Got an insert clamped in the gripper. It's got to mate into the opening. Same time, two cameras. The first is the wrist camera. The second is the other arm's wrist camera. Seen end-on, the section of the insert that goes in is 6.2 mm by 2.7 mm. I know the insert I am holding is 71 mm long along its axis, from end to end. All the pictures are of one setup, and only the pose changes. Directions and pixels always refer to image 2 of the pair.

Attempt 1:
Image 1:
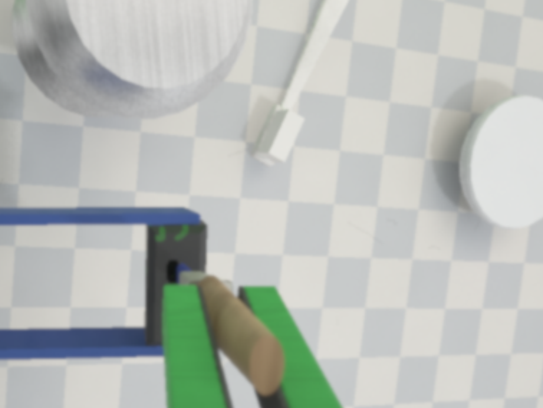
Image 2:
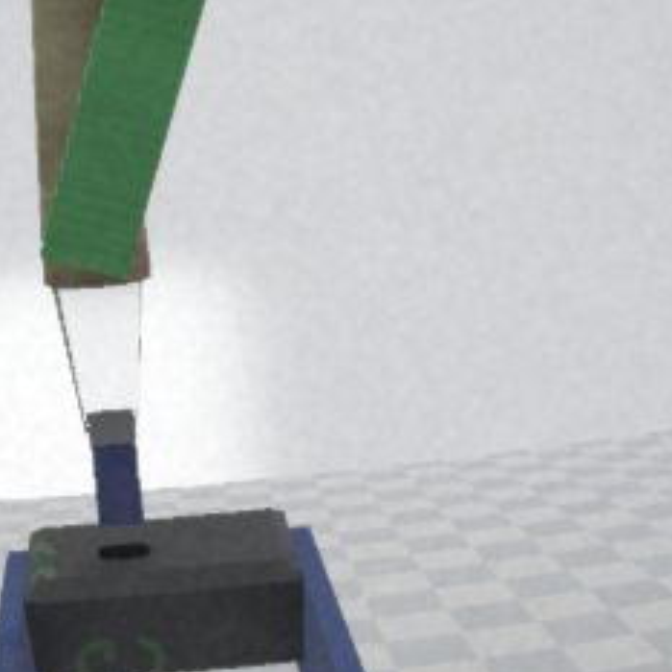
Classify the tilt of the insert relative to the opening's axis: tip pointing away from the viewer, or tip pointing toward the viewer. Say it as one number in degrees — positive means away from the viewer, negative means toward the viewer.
-5

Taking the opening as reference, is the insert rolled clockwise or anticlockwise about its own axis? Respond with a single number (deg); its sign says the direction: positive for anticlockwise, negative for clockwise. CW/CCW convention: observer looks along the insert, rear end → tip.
0

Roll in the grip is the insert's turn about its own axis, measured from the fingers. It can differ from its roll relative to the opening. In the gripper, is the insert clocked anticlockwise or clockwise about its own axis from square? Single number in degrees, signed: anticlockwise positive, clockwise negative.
0

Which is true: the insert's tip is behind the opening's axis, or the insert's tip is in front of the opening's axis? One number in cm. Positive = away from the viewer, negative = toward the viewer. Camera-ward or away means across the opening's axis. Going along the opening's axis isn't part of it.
0.22

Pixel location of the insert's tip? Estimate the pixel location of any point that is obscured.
[121, 521]

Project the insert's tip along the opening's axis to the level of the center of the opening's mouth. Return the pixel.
[123, 542]

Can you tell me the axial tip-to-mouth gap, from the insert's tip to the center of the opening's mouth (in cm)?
0.33

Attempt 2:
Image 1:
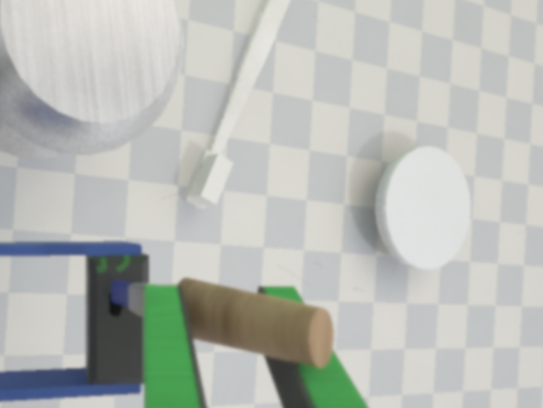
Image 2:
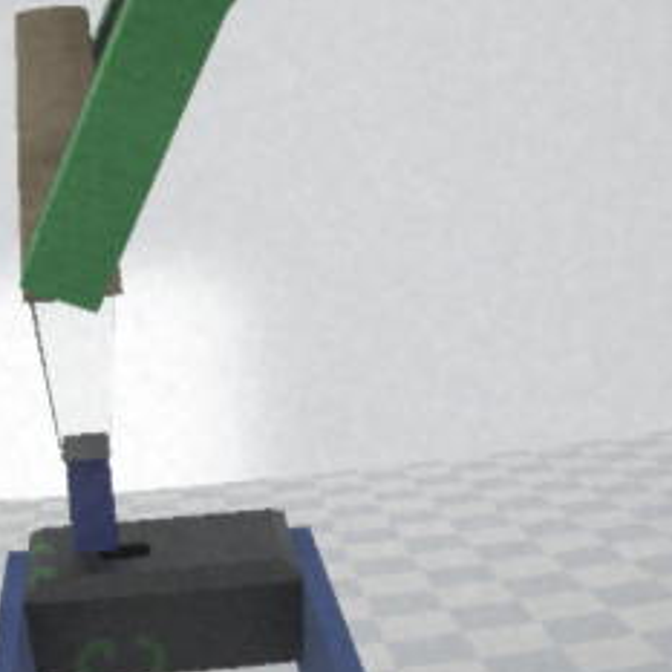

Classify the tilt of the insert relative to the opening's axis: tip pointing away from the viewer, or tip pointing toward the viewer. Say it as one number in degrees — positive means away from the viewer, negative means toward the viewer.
-22

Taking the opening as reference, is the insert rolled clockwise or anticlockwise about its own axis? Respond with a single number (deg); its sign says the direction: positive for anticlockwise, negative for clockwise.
0

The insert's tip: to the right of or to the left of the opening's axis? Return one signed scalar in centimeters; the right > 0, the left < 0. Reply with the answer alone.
-0.36

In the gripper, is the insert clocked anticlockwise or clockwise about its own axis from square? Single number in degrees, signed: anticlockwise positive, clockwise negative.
0

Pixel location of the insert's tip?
[96, 549]

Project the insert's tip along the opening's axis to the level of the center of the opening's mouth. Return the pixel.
[96, 553]

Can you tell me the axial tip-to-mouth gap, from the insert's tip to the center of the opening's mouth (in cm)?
0.06

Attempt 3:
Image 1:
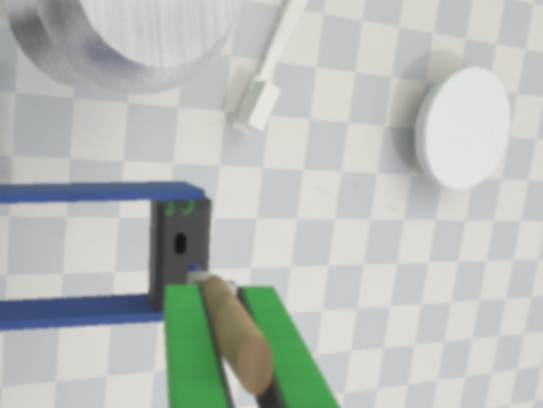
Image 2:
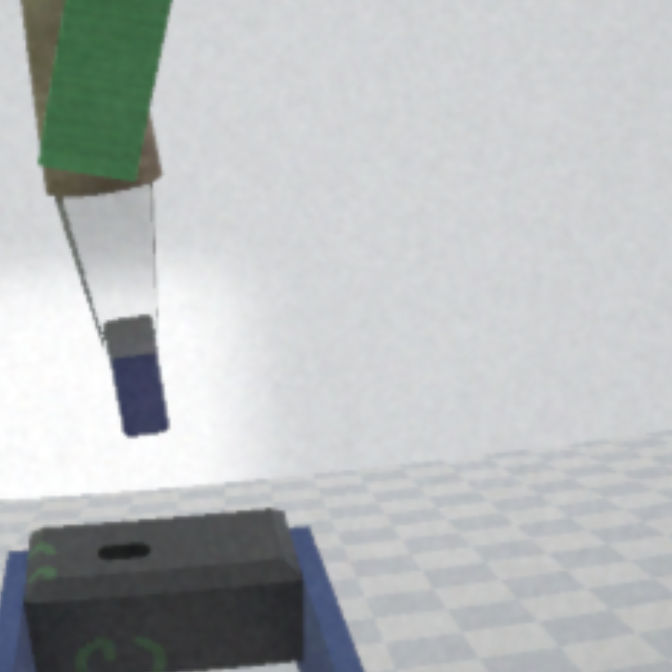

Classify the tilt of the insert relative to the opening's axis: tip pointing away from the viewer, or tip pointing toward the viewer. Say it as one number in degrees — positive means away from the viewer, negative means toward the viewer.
4

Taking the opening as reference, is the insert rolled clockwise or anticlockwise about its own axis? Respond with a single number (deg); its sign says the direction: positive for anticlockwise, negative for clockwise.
0

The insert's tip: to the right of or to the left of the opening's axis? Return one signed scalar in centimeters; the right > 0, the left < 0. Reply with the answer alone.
0.44

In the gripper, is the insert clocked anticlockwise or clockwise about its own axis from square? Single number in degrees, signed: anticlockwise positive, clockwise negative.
0

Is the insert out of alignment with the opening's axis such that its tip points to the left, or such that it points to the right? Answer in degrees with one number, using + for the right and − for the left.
4

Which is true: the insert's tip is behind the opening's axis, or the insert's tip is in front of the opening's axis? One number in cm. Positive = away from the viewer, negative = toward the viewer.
0.02

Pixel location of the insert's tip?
[146, 431]

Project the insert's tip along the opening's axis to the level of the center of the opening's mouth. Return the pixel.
[157, 547]

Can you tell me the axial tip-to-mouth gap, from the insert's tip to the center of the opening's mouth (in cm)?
1.75

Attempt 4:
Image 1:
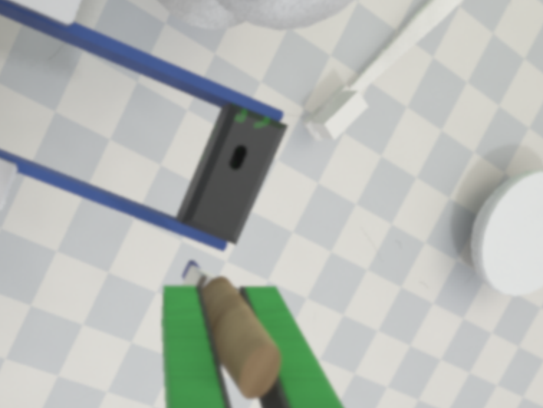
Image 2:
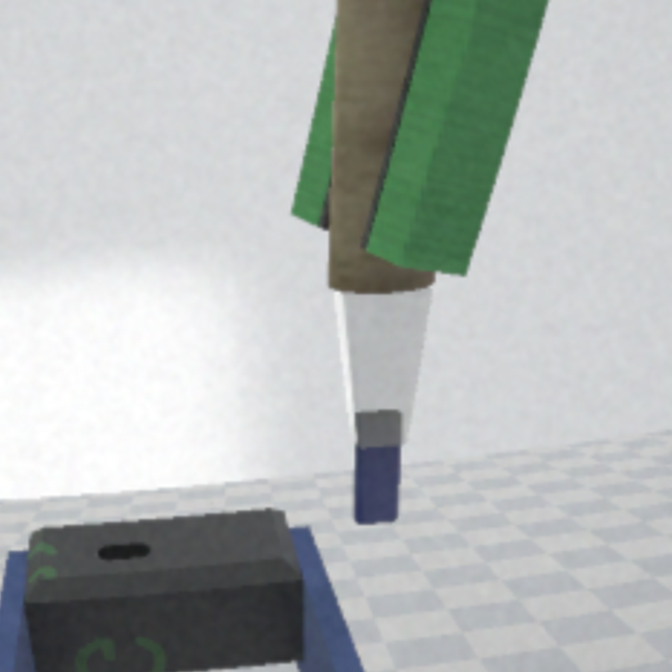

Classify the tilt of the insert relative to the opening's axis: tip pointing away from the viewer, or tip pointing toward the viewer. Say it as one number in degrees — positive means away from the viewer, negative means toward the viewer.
-2

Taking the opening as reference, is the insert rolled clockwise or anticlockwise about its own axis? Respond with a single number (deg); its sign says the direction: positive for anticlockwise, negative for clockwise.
-2

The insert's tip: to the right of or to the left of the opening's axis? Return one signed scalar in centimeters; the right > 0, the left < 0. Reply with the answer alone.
3.33

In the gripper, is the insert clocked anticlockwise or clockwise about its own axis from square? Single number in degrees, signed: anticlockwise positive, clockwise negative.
-23

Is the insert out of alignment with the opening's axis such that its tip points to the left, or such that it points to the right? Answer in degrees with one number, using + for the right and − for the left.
-1

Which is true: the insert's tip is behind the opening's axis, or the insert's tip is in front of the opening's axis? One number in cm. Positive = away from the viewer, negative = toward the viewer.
0.26

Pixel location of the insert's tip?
[375, 519]

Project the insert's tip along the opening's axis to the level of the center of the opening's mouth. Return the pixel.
[375, 528]

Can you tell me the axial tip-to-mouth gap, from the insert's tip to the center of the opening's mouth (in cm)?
0.15
